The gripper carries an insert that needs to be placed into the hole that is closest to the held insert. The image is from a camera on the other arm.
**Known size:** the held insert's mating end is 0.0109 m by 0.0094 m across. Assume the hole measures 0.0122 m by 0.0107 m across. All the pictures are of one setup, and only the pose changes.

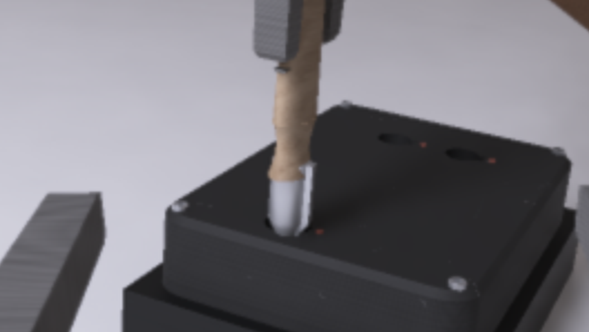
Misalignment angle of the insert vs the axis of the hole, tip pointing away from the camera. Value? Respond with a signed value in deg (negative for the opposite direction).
0

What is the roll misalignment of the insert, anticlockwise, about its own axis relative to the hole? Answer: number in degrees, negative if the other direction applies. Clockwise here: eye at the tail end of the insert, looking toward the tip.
0

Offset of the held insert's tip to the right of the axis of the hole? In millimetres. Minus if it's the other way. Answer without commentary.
0
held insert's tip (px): (285, 231)

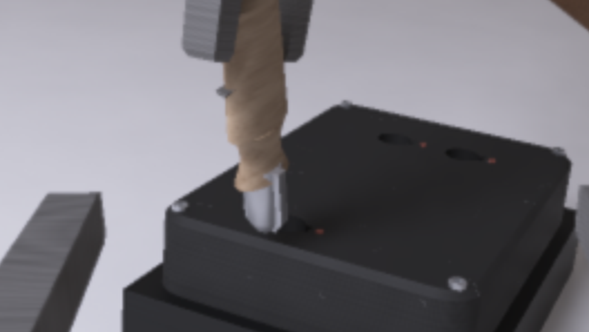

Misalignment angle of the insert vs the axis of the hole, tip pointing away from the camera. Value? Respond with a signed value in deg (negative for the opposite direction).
18

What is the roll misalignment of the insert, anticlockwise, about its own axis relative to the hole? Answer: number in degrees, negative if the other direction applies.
-14

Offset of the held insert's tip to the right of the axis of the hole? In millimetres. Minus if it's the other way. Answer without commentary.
-5
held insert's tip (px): (266, 225)

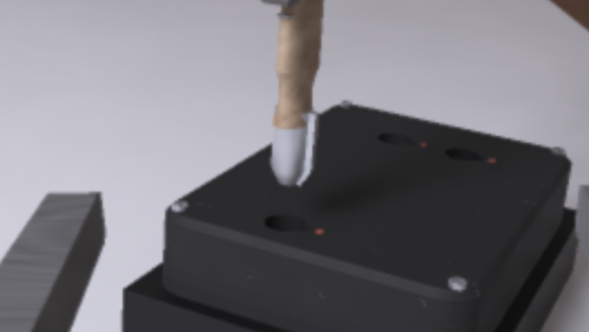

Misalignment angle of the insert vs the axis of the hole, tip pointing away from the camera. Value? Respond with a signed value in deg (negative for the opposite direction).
0

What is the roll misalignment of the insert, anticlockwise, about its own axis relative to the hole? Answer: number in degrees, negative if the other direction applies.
0

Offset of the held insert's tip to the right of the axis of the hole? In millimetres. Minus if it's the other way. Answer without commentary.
0
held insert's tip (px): (288, 181)
